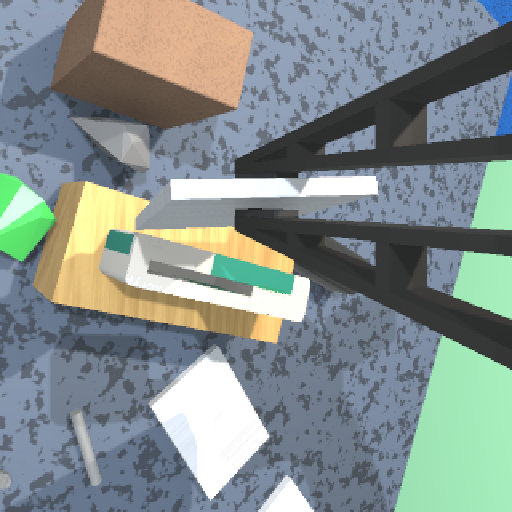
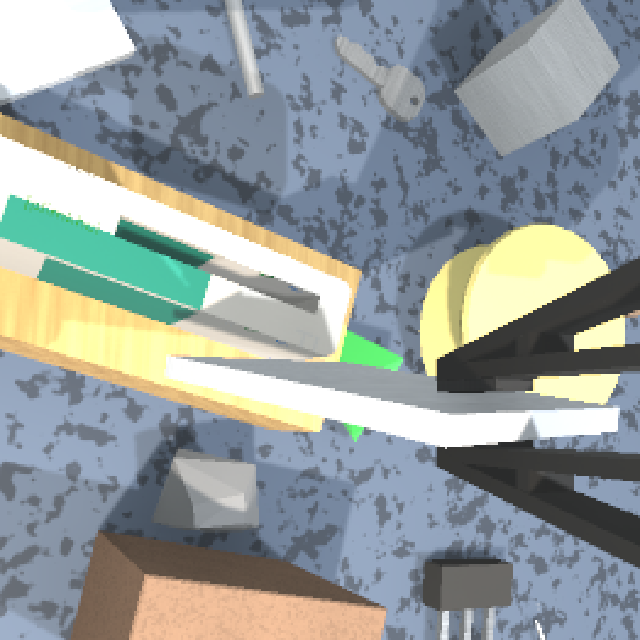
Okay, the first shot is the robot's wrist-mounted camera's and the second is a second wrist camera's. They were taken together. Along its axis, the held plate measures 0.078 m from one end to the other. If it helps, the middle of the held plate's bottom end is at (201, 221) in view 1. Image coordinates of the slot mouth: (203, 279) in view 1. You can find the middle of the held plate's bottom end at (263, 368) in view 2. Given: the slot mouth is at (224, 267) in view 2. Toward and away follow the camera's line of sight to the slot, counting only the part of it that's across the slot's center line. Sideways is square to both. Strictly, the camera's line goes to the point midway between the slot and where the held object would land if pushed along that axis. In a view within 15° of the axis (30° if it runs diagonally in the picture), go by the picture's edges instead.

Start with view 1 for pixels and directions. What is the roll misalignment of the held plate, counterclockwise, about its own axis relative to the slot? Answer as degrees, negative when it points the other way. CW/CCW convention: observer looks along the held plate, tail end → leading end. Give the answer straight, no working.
16
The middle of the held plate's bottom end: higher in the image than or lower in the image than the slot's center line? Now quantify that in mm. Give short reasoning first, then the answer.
Leading end at (201, 221), slot at (203, 279)
Gap along the axis ≈ 9.1 mm
Pushed straight in, it lands at (190, 220)
Its miss has a component of 54.8 px toward the top of the picture
Scale that way ≈ 2.33 px/mm
Offset = 54.8 / 2.33 = 23.5 mm
=> 23.5 mm higher
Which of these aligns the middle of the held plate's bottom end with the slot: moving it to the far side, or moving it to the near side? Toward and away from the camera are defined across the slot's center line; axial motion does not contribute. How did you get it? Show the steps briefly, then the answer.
View 1: leading end at (201, 221), slot at (203, 279)
View 2: leading end at (263, 368), slot at (224, 267)
Let g be the gap along the axis, d the offset away from view 1's camera, and s the offset downward in view 1
s ≈ -23.5 mm
In view 1 it looks -7.5 mm out along the axis: 0.55 g + 0.83 d + 0.09 s = -7.5
In view 2 it looks -4.2 mm out along the axis: 0.37 g - 0.65 d + 0.67 s = -4.2
Solving: g = 9.2 mm, d = -12.6 mm
=> far side
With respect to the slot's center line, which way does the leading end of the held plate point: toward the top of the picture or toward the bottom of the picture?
down
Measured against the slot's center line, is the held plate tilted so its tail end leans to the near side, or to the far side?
near side
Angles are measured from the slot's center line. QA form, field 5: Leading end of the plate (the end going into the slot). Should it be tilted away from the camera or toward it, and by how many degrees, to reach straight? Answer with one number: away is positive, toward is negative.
-18°
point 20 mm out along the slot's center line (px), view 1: (230, 287)
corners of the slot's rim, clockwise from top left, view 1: (150, 259), (253, 285), (251, 297), (146, 272)
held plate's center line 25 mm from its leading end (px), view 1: (218, 214)
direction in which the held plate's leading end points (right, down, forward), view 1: [-0.18, 0.17, 0.97]
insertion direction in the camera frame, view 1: [-0.46, 0.00, 0.89]
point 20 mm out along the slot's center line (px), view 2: (252, 252)
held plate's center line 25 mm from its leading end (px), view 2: (332, 382)
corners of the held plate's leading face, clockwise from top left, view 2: (165, 355), (342, 361), (340, 379), (164, 377)
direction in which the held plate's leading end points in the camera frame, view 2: [-0.69, -0.17, 0.71]
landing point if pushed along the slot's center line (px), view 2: (250, 370)
